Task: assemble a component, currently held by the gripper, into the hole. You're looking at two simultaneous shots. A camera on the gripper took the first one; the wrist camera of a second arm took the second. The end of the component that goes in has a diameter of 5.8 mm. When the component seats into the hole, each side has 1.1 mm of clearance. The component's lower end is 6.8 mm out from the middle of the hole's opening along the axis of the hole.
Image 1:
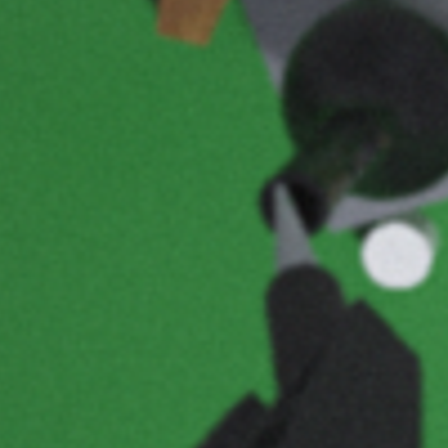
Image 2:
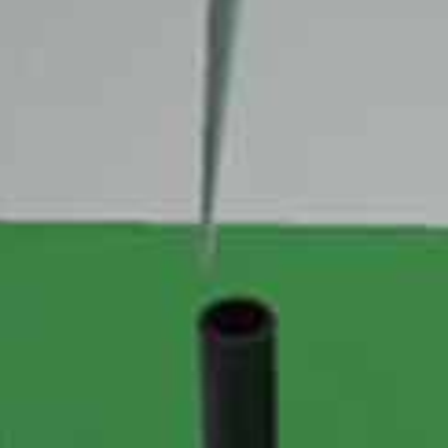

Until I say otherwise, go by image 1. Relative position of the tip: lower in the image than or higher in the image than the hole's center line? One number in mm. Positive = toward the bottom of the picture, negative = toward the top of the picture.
-4.6
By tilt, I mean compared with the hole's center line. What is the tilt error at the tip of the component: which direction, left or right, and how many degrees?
Left, 16.1°
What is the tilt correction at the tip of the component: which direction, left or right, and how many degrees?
Right, 16.1°
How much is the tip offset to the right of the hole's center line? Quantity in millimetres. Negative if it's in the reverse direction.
-0.1
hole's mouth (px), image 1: [293, 206]
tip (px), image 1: [279, 187]
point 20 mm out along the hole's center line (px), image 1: [260, 245]
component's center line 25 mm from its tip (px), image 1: [290, 237]
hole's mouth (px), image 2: [236, 318]
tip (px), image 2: [202, 270]
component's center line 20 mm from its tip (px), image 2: [214, 123]
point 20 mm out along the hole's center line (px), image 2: [233, 191]
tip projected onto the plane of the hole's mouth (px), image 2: [204, 312]
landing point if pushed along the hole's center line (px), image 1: [289, 176]
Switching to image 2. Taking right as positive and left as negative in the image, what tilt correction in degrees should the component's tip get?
6.2°
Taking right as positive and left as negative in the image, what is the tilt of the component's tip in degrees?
-6.2°
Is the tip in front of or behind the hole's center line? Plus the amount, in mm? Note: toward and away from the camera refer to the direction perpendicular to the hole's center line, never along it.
1.6 mm behind
